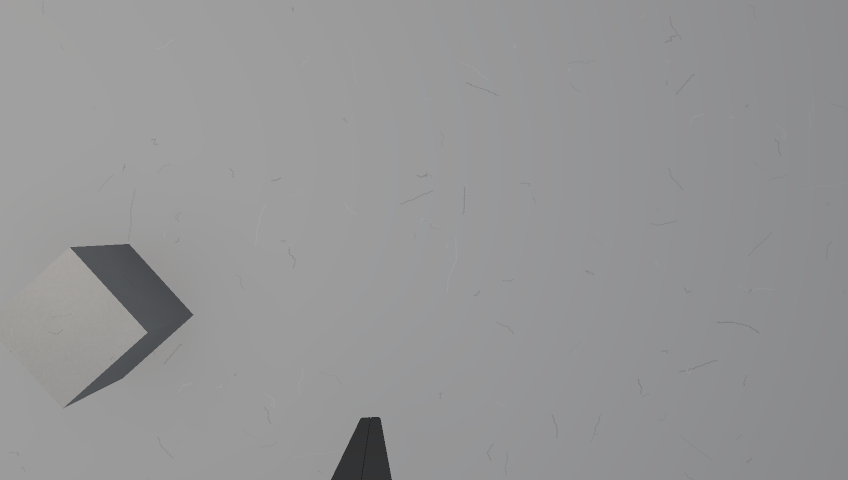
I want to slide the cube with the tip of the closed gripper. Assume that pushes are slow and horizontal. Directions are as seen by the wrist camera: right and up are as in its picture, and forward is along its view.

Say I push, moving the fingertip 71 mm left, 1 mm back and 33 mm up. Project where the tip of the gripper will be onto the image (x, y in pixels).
(127, 314)

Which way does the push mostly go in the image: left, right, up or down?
left

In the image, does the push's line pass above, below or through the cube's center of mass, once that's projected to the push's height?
Above it

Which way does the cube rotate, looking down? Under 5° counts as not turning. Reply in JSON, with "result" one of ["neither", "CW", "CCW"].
{"result": "CCW"}

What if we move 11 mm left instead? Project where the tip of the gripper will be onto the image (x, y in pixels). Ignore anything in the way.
(334, 425)

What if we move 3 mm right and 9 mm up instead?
(381, 394)

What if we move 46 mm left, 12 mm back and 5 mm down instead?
(200, 457)
